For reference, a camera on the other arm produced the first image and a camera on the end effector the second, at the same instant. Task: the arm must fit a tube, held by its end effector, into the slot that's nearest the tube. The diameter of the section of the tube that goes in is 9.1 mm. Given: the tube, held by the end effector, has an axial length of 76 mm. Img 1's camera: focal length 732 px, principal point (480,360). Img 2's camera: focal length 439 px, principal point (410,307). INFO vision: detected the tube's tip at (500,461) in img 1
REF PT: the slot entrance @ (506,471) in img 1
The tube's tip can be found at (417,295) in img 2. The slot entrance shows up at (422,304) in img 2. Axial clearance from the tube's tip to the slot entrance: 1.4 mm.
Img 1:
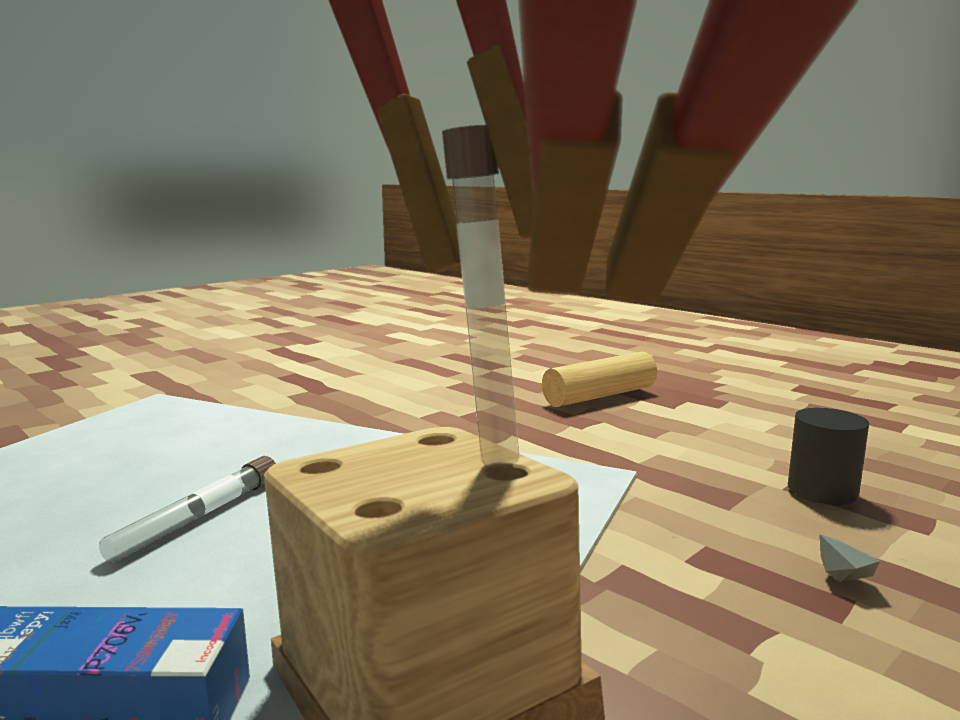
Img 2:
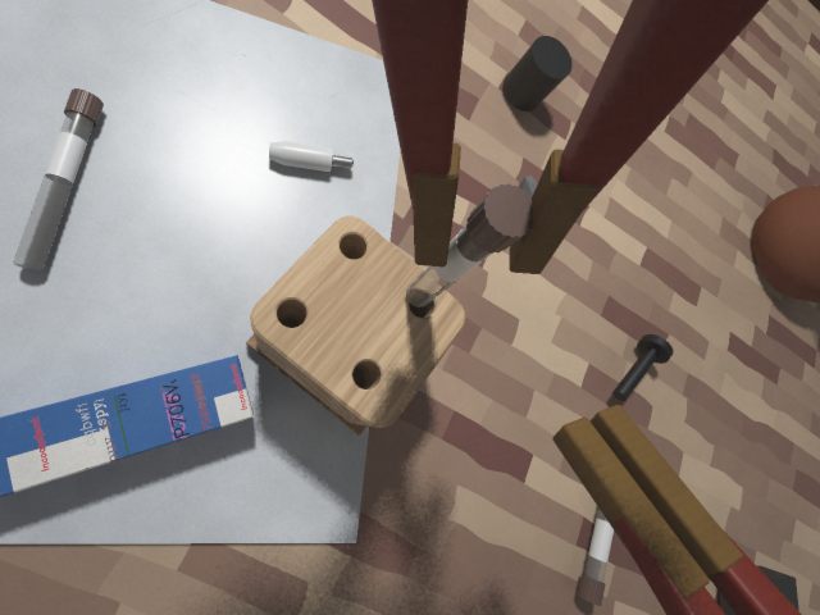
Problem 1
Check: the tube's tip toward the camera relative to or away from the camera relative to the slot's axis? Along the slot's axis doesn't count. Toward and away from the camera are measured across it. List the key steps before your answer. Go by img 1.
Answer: Img 1: tip at (500,461), slot at (506,471)
Img 2: tip at (417,295), slot at (422,304)
Let g be the gap along the axis, d the offset away from img 1's camera, and s the offset to the right in img 1
s ≈ -1.3 mm
In img 1 it looks 2.5 mm out along the axis: 0.94 g + 0.34 d = 2.5
In img 2 it looks -3.6 mm across the axis (down is positive): -0.94 d + 0.35 s = -3.6
Solving: g = 1.4 mm, d = 3.3 mm
=> away

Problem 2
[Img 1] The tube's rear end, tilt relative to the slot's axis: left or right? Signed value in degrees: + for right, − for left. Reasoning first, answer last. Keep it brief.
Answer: Tip at (500,461)
50 mm back along its center line: (480,248)
If it were straight, that would be at (492,247)
The difference has a component of 12.4 px left
At about 4.49 px/mm, that's 12.4 / 4.49 = 2.8 mm
Its rear end leans asin(2.8 / 50) = 3° that way, so its tip points right
=> -3

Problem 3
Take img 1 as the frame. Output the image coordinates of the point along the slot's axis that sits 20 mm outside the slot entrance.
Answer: (503,388)

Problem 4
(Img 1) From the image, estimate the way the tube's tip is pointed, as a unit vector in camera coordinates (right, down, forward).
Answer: [0.10, 0.97, 0.20]

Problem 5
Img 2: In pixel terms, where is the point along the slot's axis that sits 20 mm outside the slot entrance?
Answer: (441,290)

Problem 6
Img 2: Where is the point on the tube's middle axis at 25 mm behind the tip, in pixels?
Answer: (437,277)

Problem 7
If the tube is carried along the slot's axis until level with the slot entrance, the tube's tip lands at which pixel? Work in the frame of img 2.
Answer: (416,296)

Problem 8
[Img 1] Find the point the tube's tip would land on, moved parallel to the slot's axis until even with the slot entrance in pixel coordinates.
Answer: (501,466)

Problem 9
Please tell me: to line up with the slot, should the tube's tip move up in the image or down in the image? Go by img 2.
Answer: down

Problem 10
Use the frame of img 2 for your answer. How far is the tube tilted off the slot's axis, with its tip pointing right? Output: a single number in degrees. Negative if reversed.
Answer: 3

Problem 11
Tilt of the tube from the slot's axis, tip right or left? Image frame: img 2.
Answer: right
